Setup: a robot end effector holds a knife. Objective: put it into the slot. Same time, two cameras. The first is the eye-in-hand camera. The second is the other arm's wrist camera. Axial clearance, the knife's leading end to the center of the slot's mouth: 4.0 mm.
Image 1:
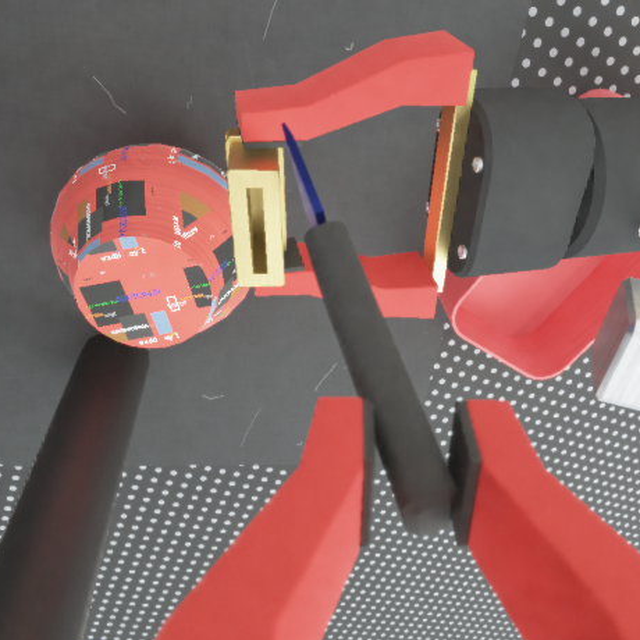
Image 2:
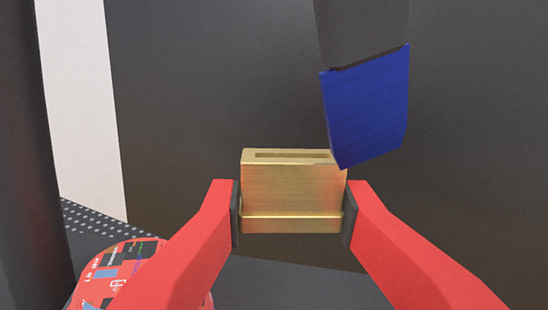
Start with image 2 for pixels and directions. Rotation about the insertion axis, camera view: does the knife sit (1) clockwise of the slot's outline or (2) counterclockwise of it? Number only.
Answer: 2

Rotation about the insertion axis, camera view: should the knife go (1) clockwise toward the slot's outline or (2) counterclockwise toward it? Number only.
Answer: 1

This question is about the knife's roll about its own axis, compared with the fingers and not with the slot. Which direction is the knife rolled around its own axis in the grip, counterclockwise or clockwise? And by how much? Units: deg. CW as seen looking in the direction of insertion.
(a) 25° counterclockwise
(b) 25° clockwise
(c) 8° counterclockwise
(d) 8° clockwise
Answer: c

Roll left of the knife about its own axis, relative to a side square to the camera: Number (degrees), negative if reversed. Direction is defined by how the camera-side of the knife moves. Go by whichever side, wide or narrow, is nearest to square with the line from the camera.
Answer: -31

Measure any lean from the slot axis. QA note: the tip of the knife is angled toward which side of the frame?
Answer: Right

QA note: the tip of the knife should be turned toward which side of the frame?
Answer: Left

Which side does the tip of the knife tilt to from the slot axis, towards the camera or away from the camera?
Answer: away

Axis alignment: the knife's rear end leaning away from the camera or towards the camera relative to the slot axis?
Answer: towards

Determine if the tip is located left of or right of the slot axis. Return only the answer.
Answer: right

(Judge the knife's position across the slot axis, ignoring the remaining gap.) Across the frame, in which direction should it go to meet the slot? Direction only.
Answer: left

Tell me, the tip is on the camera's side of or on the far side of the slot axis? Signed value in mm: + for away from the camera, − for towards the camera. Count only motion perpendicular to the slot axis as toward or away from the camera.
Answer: -3.9

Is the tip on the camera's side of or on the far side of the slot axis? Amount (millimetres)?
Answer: camera's side, 3.9 mm
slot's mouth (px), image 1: [257, 233]
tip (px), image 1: [292, 157]
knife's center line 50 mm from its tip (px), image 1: [344, 290]
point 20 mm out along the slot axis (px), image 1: [257, 267]
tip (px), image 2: [369, 158]
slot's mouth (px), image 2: [293, 155]
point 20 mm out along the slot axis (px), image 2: [296, 105]
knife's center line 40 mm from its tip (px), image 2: [363, 45]
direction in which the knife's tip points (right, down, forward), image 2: [0.24, 0.79, 0.56]
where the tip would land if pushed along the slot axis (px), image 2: [368, 168]
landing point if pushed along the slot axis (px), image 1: [291, 151]
